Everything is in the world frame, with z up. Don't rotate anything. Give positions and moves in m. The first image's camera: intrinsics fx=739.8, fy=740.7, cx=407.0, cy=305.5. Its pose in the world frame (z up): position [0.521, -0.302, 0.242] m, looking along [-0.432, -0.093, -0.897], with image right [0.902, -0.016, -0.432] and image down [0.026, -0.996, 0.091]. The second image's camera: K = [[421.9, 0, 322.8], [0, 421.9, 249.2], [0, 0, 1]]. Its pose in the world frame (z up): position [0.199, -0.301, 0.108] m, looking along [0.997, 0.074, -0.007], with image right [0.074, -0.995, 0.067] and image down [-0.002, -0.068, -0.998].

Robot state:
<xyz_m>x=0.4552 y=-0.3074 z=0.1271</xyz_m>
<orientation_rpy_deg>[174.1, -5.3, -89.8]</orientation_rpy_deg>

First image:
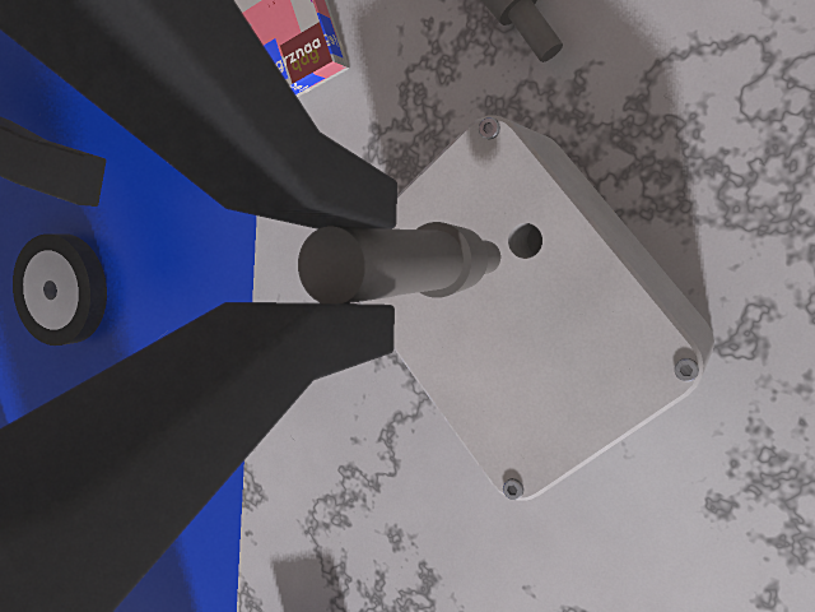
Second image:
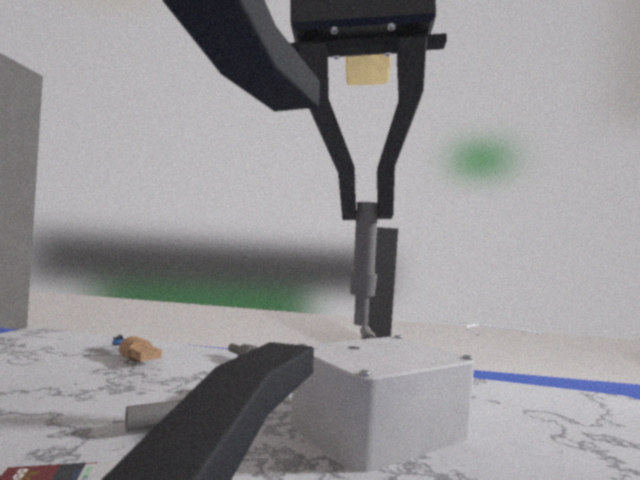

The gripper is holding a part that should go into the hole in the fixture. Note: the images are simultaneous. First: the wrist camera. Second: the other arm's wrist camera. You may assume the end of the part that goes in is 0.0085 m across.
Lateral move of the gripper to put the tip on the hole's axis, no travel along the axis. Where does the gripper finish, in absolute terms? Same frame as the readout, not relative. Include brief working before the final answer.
Now at x=0.4552 y=-0.3074 z=0.1271
Move by x=0.0057 y=0.0039 z=0.0000
x: 0.4552 + 0.0057 = 0.4609
y: -0.3074 + 0.0039 = -0.3035
z: 0.1271 + 0.0000 = 0.1271
=> x=0.4609 y=-0.3035 z=0.1271
